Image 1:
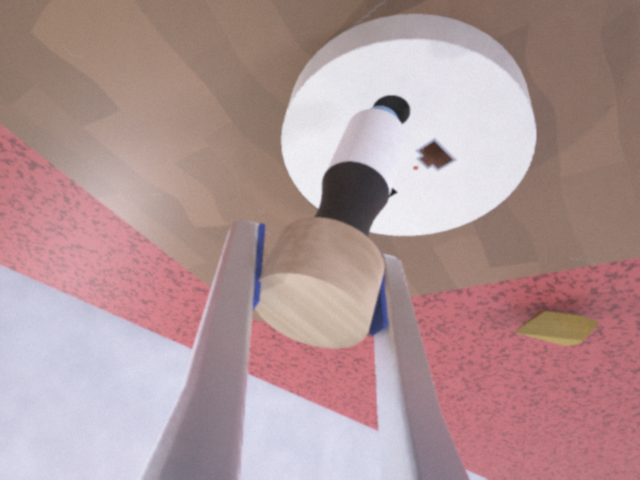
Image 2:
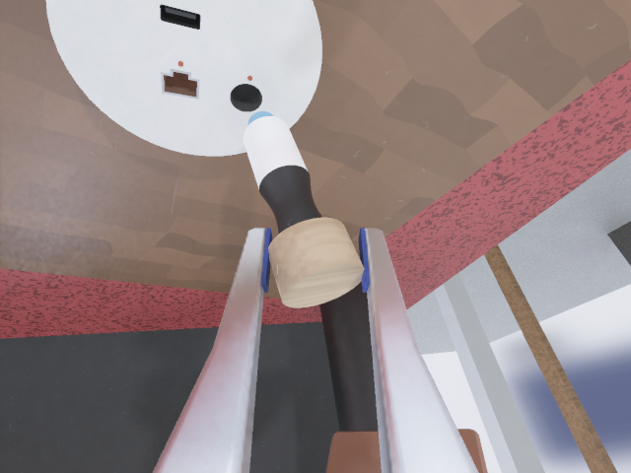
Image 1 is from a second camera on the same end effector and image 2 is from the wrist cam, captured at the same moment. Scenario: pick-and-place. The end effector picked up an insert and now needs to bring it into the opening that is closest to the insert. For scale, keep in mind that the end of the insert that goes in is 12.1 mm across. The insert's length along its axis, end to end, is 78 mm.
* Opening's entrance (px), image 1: [390, 111]
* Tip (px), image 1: [380, 121]
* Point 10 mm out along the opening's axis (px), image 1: [389, 129]
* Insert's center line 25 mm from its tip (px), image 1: [363, 167]
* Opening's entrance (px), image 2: [246, 98]
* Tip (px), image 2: [261, 123]
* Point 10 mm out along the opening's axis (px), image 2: [247, 113]
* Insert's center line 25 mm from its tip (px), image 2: [277, 164]
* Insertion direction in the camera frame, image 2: [-0.16, -0.84, 0.53]
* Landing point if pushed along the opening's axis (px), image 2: [259, 103]
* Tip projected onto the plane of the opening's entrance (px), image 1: [382, 98]
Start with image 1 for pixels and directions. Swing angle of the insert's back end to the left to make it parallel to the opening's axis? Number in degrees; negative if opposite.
-8
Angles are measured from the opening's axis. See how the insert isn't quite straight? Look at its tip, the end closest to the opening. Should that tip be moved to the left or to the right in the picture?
Left
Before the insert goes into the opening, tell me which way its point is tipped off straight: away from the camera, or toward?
Away
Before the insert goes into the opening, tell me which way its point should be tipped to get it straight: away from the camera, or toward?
Toward
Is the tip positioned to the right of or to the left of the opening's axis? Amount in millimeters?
Left, 3.2 mm
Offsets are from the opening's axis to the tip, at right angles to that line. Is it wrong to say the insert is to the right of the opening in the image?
Yes
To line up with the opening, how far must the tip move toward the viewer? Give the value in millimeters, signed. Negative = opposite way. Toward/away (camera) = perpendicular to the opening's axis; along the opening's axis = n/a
-5.2
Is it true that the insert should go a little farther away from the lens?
Yes
